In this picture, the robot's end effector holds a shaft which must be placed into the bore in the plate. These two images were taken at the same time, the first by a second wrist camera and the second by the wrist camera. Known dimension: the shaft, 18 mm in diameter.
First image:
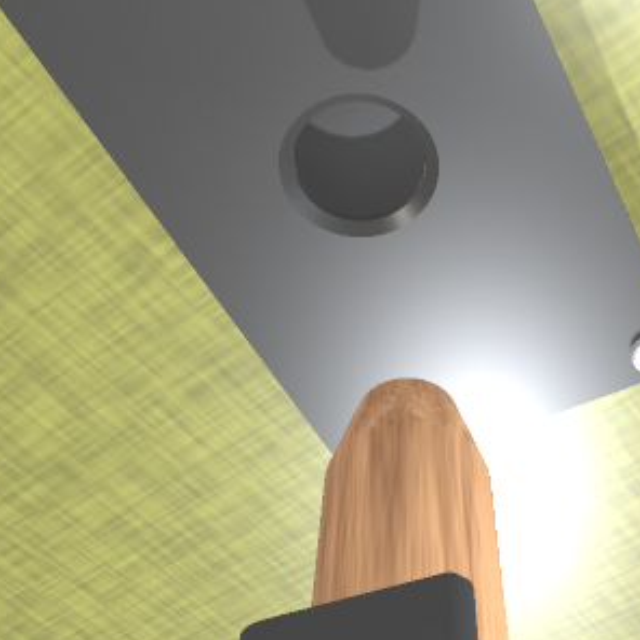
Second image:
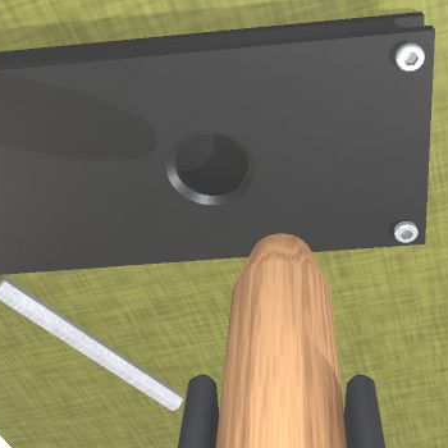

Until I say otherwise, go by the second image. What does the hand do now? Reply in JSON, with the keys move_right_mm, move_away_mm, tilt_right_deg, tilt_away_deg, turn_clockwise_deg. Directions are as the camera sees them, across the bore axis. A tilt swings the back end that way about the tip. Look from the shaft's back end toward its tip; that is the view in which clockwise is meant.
{"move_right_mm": -17.8, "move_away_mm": 2.6, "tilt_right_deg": 0, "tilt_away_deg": 0, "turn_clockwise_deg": 0}
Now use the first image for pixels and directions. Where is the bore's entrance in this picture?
(358, 168)
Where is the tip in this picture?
(407, 416)
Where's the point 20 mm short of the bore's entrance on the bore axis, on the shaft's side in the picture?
(351, 242)
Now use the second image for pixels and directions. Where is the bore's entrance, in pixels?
(210, 169)
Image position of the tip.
(281, 256)
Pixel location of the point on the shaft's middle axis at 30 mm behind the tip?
(281, 394)
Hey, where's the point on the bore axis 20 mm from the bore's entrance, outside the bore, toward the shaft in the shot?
(199, 219)
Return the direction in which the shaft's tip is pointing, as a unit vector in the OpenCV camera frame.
[0.00, -0.50, 0.87]
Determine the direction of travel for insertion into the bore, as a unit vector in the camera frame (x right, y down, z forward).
[0.00, -0.50, 0.87]
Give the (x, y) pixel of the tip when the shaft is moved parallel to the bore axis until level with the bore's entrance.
(282, 168)
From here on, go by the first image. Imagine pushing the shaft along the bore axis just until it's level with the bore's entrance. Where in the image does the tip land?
(407, 268)
